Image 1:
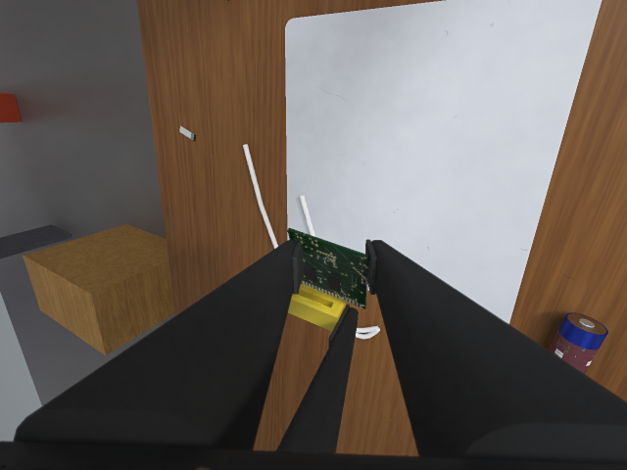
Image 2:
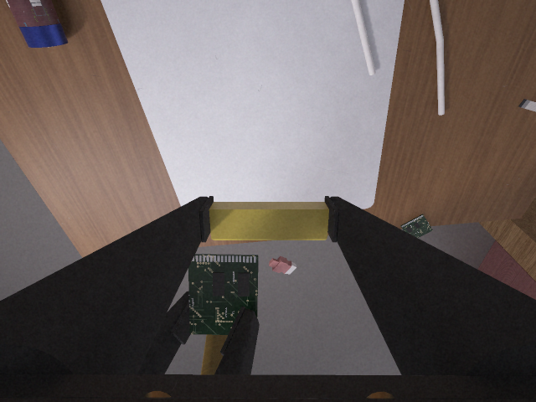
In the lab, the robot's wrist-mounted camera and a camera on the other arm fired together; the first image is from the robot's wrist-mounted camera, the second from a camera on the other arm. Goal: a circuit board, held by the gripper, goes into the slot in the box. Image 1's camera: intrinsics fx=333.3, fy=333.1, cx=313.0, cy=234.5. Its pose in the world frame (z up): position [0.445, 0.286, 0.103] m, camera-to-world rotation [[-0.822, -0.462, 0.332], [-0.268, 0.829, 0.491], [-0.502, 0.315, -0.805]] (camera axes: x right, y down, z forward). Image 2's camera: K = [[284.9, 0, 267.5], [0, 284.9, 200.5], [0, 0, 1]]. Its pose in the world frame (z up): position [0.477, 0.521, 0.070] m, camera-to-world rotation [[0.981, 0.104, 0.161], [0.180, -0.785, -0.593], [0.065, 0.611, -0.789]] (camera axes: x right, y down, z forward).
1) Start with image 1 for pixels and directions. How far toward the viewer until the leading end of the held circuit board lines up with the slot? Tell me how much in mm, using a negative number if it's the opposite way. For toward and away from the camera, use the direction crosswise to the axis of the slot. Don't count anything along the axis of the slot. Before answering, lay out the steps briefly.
Image 1: leading end at (332, 294), slot at (300, 292)
Image 2: leading end at (223, 254), slot at (261, 236)
Let g be the gap along the axis, d the offset away from image 1's camera, and s the offset to the right in image 1
s ≈ 17.9 mm
In image 1 it looks -3.1 mm out along the axis: 0.61 g + 0.79 d - 0.06 s = -3.1
In image 2 it looks 9.5 mm out along the axis: 0.91 g - 0.36 d - 0.22 s = 9.5
Solving: g = 10.5 mm, d = -10.7 mm
Answer: -10.7
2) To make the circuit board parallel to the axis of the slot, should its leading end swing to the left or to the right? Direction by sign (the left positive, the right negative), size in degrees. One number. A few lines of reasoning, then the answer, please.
Leading end at (332, 294)
30 mm back along its center line: (329, 264)
If it were straight, that would be at (332, 256)
The difference has a component of 3.9 px to the left
At about 2.08 px/mm, that's 3.9 / 2.08 = 1.9 mm
Its rear end leans asin(1.9 / 30) = 4° that way, so its leading end points to the right
Answer: 4
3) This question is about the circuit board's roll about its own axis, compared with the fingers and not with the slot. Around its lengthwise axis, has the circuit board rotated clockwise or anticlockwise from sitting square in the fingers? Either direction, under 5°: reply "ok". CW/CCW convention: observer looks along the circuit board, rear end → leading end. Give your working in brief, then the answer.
Across its leading end, its midline runs from (301, 282) to (365, 308)
Square in the fingers, that would run from (297, 295) to (368, 294)
So it's rolled about 25° clockwise
Answer: clockwise
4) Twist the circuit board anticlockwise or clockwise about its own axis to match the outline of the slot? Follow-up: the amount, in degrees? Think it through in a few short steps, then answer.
Across its leading end, its midline runs from (301, 282) to (365, 308)
Matched to the slot, that would run from (301, 282) to (366, 307)
So it's rolled about 1° clockwise
Answer: anticlockwise, 1°
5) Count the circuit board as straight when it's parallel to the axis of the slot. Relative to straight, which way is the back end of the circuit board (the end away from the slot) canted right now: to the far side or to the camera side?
Camera side
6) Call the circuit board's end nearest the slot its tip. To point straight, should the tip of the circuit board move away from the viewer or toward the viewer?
toward
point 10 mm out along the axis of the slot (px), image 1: (299, 282)
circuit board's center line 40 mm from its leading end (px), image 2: (223, 321)
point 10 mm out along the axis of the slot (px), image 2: (261, 253)
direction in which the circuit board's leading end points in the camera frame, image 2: [0.02, -0.99, -0.15]
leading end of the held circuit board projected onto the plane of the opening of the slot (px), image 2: (222, 237)
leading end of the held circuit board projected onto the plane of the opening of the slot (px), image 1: (332, 306)
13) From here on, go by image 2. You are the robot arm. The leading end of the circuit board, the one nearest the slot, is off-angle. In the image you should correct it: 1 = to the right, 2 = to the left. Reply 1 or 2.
2
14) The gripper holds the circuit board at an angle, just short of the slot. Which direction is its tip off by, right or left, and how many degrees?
Right, 2 degrees
